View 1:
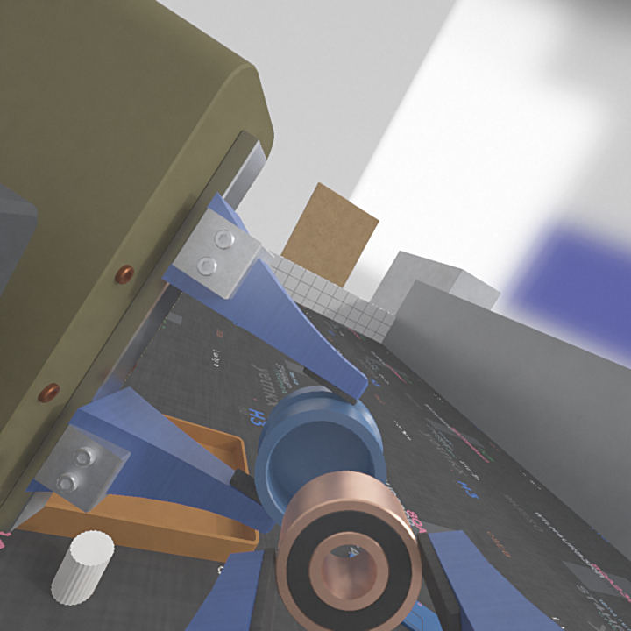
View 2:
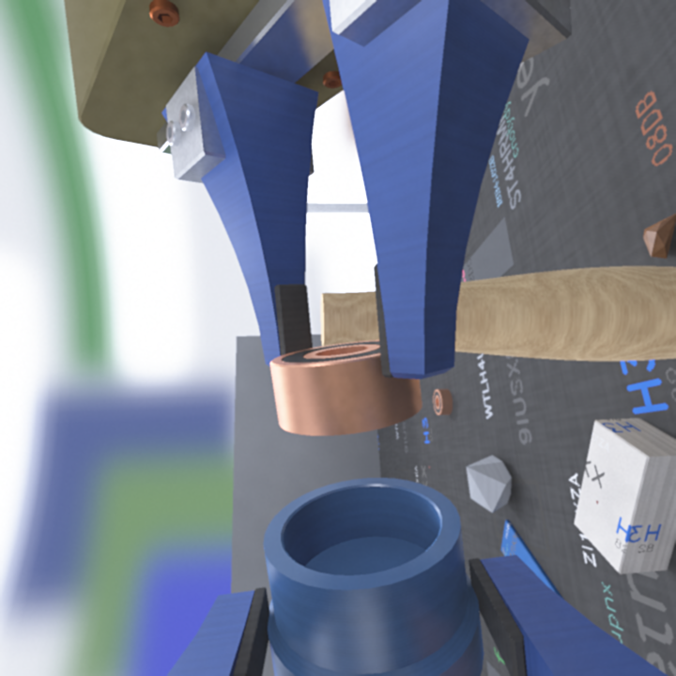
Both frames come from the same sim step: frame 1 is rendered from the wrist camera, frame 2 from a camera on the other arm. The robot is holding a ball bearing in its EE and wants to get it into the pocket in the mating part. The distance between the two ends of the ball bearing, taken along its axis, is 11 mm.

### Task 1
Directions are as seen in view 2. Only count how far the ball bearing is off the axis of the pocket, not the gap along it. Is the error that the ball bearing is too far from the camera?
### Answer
Yes
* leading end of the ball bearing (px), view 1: (344, 534)
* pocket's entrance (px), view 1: (320, 475)
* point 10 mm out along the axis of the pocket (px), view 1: (320, 494)
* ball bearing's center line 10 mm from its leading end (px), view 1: (348, 566)
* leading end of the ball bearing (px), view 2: (350, 410)
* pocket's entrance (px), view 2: (360, 521)
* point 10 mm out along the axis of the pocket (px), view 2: (353, 466)
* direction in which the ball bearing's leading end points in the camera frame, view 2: [0.13, 0.99, 0.09]
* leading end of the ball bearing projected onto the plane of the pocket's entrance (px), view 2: (362, 502)
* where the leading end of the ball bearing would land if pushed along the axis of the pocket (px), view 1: (340, 491)

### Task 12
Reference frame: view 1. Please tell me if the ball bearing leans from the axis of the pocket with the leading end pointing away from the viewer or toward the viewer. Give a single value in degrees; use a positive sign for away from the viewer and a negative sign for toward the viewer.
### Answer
0
